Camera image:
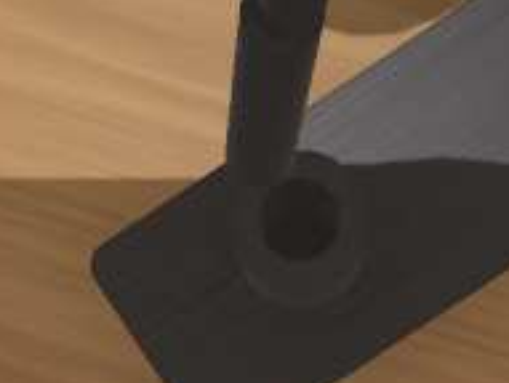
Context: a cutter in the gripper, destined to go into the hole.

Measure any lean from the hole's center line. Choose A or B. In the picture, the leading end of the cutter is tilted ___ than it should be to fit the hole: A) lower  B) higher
A

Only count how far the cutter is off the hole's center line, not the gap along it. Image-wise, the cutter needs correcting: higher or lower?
Lower
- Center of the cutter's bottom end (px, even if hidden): (259, 157)
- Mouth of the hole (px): (299, 219)
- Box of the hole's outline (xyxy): [258, 177, 340, 260]

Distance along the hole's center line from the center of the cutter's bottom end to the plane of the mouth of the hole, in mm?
Unclear from nearly end-on: roughly 8 to 26 mm. A look from the side would settle it.
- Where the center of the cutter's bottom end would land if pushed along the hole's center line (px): (263, 182)
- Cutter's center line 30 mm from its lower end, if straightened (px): (246, 74)
